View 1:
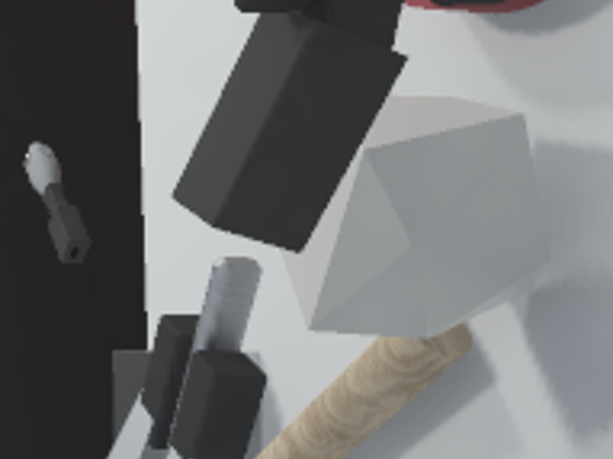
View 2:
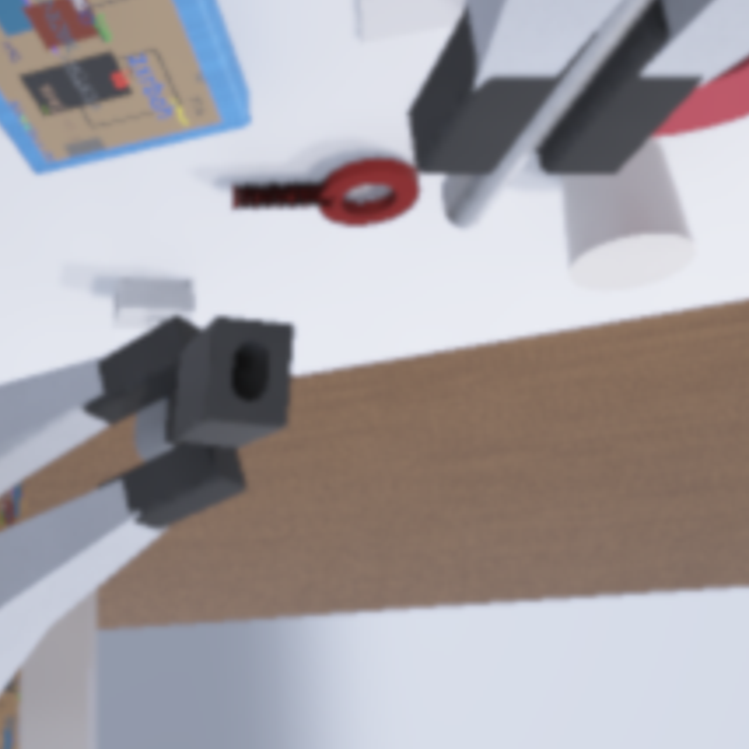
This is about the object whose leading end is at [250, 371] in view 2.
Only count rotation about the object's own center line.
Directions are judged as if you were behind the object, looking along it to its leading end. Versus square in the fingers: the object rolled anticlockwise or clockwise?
Anticlockwise
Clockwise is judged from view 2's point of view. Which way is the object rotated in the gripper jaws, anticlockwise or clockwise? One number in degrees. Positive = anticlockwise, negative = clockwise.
-15
